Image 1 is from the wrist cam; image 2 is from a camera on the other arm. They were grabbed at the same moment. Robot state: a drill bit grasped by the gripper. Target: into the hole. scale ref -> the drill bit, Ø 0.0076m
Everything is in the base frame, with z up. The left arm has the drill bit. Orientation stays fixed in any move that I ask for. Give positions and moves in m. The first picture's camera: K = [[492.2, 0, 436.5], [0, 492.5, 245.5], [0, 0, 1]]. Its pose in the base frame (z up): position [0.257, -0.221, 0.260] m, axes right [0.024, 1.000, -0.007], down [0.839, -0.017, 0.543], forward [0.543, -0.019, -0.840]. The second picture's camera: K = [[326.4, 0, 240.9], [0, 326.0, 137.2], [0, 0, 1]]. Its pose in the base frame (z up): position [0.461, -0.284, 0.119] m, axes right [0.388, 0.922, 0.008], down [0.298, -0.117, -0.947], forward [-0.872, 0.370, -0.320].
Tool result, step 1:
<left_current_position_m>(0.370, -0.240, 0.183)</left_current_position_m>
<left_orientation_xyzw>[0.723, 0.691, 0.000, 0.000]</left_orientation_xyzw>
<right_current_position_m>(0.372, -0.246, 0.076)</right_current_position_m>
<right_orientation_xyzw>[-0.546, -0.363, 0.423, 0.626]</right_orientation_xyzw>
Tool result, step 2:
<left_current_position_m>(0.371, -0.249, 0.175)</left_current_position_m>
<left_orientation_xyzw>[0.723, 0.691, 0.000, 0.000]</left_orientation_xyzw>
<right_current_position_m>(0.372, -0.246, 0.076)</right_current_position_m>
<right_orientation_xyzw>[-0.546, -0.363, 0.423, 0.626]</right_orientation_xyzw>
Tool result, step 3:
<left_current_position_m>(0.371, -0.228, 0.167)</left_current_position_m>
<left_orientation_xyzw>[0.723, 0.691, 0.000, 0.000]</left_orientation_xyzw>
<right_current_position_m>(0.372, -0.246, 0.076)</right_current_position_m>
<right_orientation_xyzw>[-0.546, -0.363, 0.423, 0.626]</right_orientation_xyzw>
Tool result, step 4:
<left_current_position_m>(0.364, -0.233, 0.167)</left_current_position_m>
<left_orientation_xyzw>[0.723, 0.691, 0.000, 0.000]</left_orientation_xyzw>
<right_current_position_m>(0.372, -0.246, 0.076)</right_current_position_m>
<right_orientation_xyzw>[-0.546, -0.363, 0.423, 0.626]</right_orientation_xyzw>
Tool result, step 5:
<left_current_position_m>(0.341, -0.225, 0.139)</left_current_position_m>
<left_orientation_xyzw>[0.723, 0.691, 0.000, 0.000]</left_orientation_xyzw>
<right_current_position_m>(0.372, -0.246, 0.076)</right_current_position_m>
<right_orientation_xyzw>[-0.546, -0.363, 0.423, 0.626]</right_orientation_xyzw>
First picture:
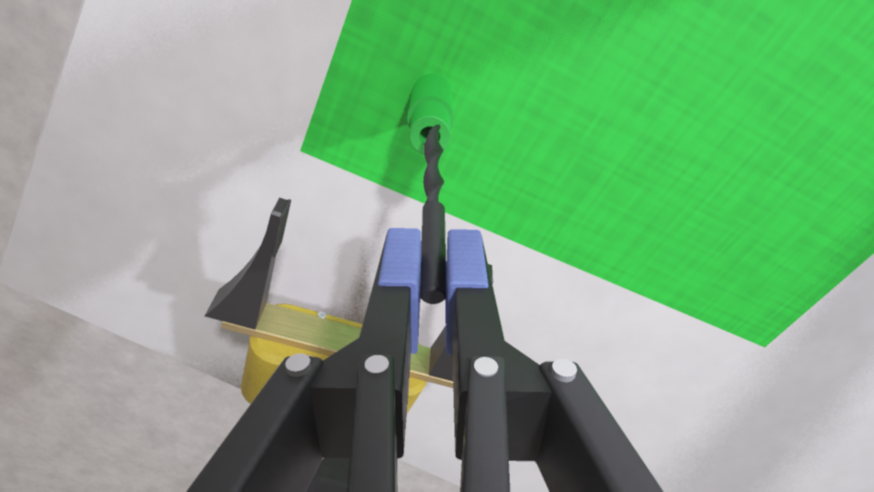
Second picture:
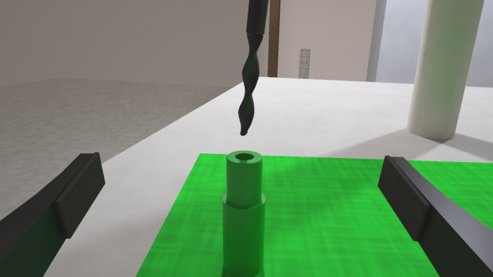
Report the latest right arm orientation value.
[-0.546, -0.363, 0.423, 0.626]

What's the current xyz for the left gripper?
(0.341, -0.225, 0.139)
